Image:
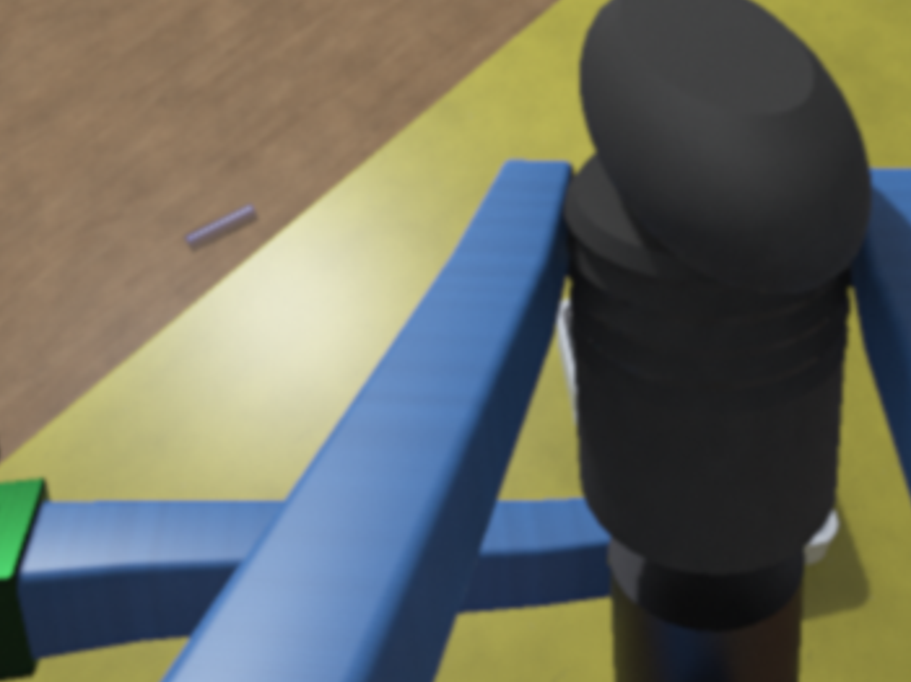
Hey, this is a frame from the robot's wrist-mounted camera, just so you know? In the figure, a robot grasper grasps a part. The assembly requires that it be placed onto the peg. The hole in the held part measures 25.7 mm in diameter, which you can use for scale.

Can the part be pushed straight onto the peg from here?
Yes. It's lined up and straight, so push it straight on.
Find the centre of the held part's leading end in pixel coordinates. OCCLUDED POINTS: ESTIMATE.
(706, 471)
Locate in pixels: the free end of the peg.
(706, 547)
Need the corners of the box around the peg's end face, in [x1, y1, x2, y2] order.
[609, 476, 805, 631]
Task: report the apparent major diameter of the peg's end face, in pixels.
197 px
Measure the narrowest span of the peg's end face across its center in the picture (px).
154 px
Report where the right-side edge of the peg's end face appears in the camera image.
(805, 553)
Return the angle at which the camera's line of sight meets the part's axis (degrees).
47°
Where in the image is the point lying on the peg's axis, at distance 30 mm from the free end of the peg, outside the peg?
(707, 345)
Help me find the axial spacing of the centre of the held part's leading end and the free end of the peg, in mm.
12.0 mm
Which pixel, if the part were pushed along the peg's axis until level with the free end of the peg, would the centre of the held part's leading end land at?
(706, 547)
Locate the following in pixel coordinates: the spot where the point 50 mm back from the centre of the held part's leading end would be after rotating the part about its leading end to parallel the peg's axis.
(708, 86)
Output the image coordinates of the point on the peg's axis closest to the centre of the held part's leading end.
(706, 471)
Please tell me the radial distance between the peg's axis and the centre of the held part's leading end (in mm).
0.0 mm
